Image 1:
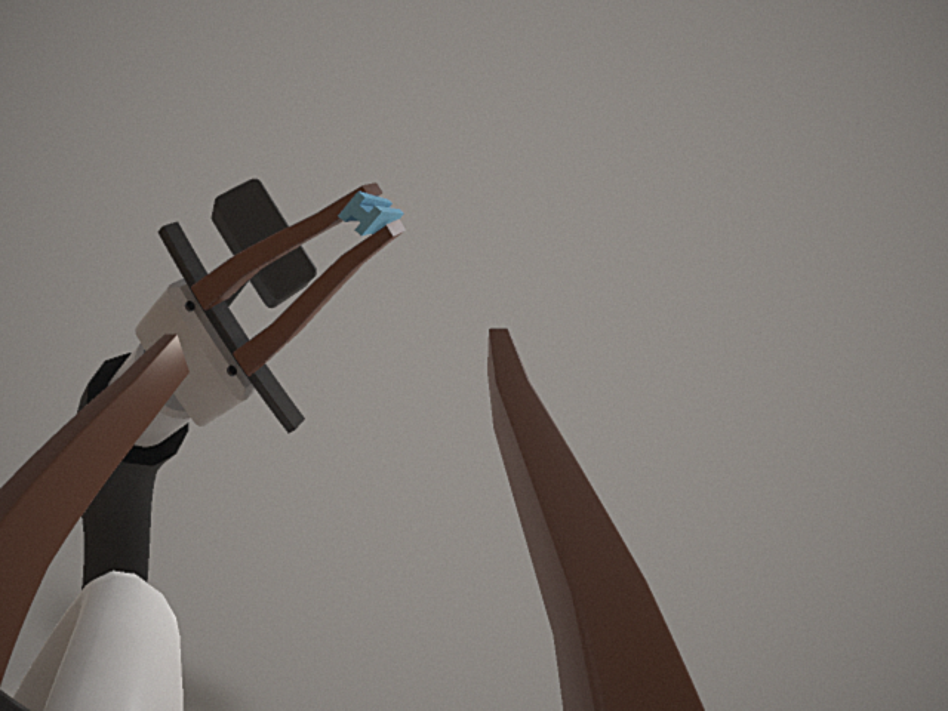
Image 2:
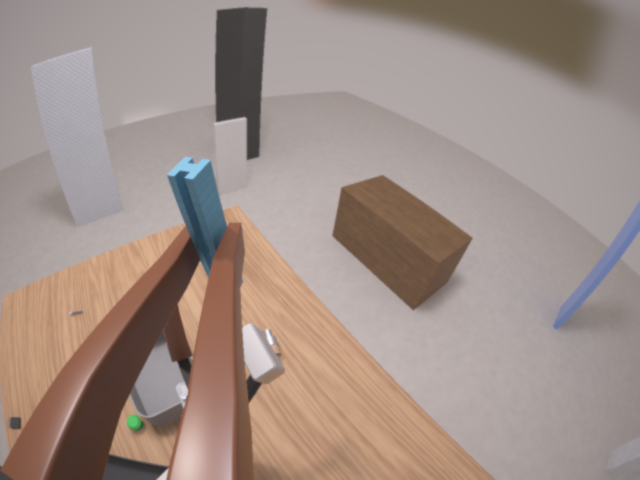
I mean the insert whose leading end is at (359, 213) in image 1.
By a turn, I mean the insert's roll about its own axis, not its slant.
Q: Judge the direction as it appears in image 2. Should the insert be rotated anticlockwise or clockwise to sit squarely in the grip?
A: Anticlockwise

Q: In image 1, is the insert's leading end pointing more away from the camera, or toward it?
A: Toward

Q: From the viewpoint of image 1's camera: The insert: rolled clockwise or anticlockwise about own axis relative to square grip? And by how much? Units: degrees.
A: 17 degrees anticlockwise
